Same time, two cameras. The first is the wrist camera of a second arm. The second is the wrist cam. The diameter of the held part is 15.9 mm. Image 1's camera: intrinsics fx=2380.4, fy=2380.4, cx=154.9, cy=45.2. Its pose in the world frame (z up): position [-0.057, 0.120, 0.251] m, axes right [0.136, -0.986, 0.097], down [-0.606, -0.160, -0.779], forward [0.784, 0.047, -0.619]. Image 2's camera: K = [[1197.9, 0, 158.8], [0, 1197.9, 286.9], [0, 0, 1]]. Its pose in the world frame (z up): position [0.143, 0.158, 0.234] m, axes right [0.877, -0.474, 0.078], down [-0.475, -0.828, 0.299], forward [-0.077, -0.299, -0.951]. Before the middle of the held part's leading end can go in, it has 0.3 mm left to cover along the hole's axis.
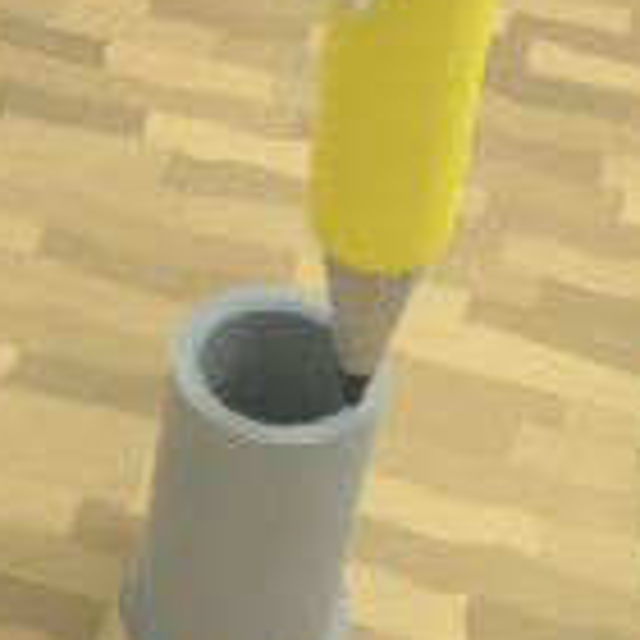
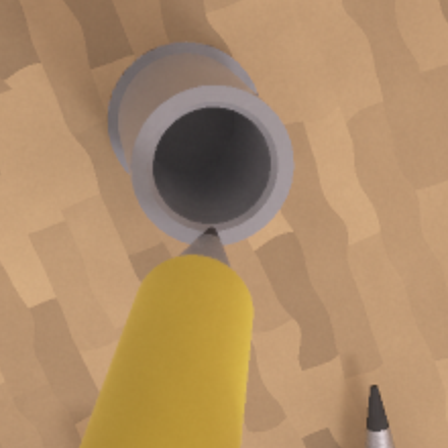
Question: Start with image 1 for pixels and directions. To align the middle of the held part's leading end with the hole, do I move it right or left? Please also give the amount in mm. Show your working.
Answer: Leading end at (352,402), hole at (278,360)
Gap along the axis ≈ 0.3 mm
Pushed straight in, it lands at (352,404)
Its miss has a component of 80.5 px right
Scale that way ≈ 8.48 px/mm
Offset = 80.5 / 8.48 = 9.5 mm
Final answer: left, 9.5 mm

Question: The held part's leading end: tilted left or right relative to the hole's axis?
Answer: right

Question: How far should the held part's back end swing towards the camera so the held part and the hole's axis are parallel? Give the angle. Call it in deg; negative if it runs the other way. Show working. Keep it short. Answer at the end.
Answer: If it were straight, the held part would be seen about 44° from end-on
It's seen about 34° from end-on
Its back end leans 44 - 34 = 10° towards the camera, so its leading end points away from the camera
Final answer: -10

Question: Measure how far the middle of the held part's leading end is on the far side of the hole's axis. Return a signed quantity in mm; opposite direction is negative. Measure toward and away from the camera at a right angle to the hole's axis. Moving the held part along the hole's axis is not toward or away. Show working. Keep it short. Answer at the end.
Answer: Image 1: leading end at (352,402), hole at (278,360)
Image 2: leading end at (211,231), hole at (212,167)
Let g be the gap along the axis, d the offset away from image 1's camera, and s the offset to the right in image 1
s ≈ 9.5 mm
In image 1 it looks -3.1 mm out along the axis: 0.7 g + 0.71 d - 0.02 s = -3.1
In image 2 it looks -5.4 mm across the axis (right is positive): 1.0 d - 0.1 s = -5.4
Solving: g = 0.4 mm, d = -4.4 mm
Final answer: -4.4
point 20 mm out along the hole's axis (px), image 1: (301,238)
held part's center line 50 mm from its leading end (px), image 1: (391,131)
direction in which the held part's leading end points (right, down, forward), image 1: [-0.02, 0.66, 0.75]
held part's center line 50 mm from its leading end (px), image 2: (184,349)
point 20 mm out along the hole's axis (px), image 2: (229,195)
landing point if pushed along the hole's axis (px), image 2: (211,231)

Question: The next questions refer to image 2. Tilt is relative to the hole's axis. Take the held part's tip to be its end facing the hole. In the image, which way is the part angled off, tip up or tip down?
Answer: Tip up

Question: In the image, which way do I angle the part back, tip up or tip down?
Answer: Tip down
